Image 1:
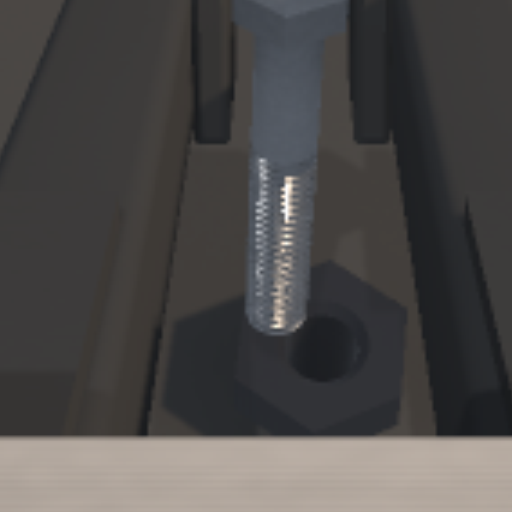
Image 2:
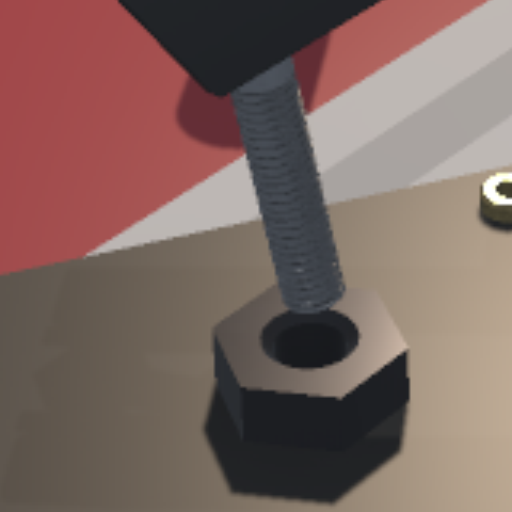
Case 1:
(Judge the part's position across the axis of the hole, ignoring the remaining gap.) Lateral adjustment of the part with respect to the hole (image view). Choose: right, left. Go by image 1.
Right

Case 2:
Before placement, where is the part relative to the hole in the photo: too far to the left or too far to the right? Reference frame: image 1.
It's too far to the left.

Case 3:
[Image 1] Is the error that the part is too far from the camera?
No

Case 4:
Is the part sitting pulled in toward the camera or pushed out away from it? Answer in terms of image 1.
Pulled in toward the camera, 1.2 mm.

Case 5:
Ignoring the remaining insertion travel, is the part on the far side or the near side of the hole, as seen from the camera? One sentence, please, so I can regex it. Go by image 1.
It is on the near side.

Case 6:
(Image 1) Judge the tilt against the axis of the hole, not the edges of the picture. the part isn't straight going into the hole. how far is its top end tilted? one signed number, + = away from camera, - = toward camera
+9.4°
